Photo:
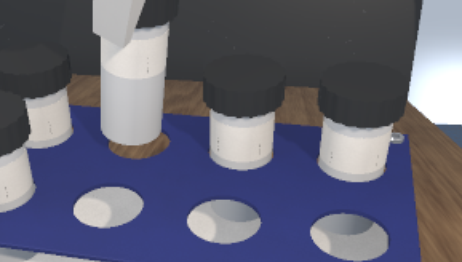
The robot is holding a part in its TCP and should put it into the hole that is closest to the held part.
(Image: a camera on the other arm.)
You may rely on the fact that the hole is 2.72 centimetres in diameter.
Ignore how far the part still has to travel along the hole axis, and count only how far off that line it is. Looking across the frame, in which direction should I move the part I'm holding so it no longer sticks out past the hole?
To the right.

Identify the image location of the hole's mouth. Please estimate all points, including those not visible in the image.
(138, 140)

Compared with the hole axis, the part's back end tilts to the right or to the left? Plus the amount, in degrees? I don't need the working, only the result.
6° right

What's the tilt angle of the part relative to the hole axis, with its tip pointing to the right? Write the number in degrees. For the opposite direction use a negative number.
-6

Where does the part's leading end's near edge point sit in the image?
(132, 145)

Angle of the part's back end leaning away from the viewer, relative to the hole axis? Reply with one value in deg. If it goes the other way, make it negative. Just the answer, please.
-4

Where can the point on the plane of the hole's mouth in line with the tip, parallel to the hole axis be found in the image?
(132, 143)

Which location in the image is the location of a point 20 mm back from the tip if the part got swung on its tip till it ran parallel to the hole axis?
(127, 87)

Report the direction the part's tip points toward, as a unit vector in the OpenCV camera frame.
[-0.05, 0.77, 0.64]

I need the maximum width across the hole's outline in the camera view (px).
62

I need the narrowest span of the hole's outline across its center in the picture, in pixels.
34

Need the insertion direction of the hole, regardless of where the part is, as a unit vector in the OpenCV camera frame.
[0.05, 0.80, 0.59]

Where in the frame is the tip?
(131, 129)

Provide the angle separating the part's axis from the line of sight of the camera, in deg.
55
